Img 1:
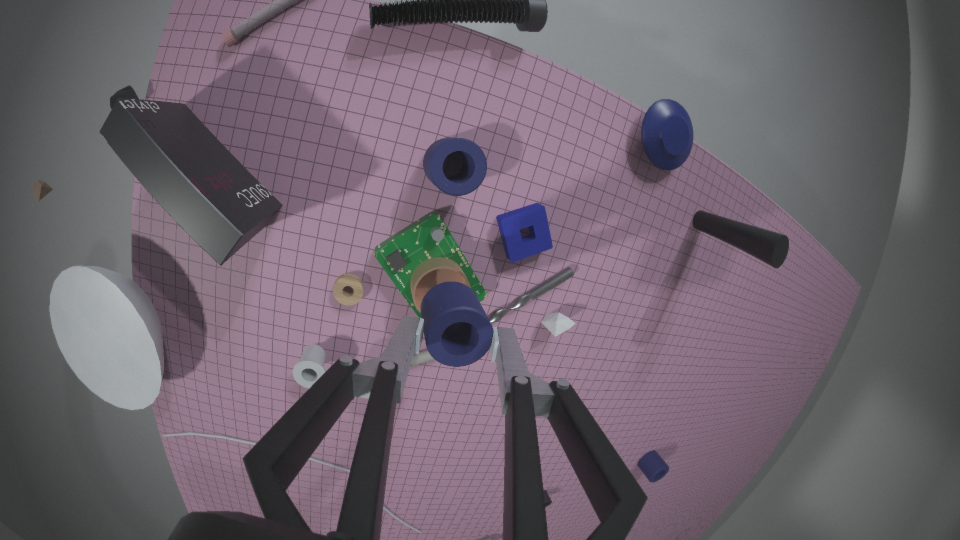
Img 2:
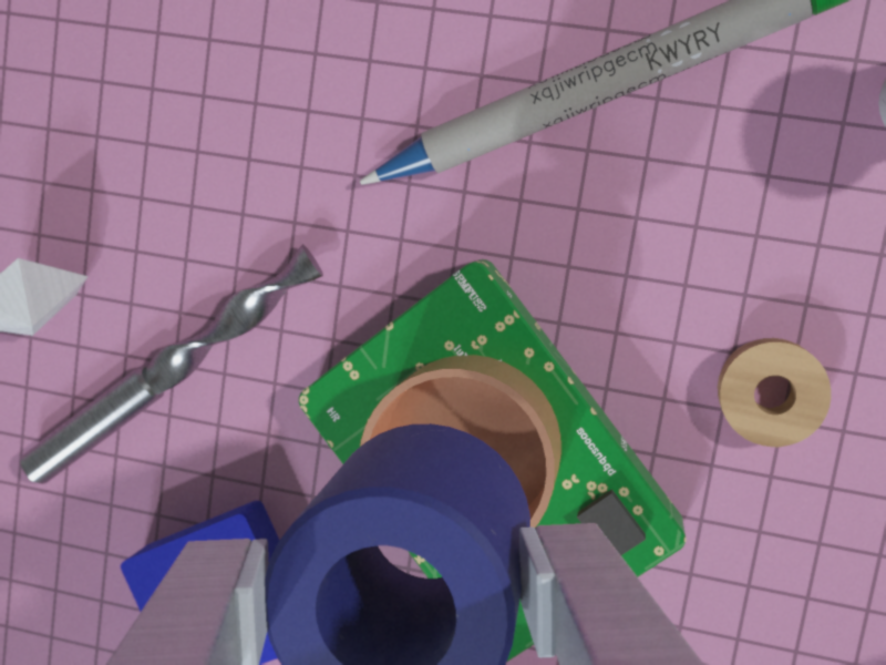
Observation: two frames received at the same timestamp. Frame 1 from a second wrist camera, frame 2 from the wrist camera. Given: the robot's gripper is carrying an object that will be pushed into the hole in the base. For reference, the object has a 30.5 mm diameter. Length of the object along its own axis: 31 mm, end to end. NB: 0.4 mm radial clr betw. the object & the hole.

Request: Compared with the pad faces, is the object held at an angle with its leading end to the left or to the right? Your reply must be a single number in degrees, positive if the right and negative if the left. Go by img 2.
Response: 12

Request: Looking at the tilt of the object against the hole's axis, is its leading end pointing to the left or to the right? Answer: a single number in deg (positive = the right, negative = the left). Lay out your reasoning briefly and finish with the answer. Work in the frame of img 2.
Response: Leading end at (427, 523)
30 mm back along its center line: (387, 609)
If it were straight, that would be at (377, 602)
The difference has a component of 9.7 px to the right
At about 8.22 px/mm, that's 9.7 / 8.22 = 1.2 mm
Its rear end leans asin(1.2 / 30) = 2° that way, so its leading end points to the left
=> -2

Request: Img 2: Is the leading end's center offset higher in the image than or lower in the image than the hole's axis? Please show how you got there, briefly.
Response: Leading end at (427, 523), hole at (455, 466)
Gap along the axis ≈ 24.0 mm
Pushed straight in, it lands at (455, 480)
Its miss has a component of 13.1 px toward the bottom of the picture
Scale that way ≈ 5.69 px/mm
Offset = 13.1 / 5.69 = 2.3 mm
=> Lower
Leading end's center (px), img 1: (449, 309)
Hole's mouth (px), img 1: (441, 294)
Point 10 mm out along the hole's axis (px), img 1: (444, 301)
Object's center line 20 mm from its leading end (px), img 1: (456, 327)
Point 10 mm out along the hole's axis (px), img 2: (444, 482)
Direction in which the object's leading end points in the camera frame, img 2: [0.14, -0.15, 0.98]
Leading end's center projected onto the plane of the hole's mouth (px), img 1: (442, 290)

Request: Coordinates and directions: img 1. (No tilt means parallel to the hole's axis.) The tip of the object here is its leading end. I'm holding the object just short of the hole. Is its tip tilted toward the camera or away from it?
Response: Away from the camera.
